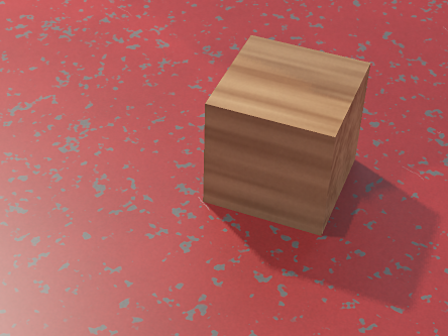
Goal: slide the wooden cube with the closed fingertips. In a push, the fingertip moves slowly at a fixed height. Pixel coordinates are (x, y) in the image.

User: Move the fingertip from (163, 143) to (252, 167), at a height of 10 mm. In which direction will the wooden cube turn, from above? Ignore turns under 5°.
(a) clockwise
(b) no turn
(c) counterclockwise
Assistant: c
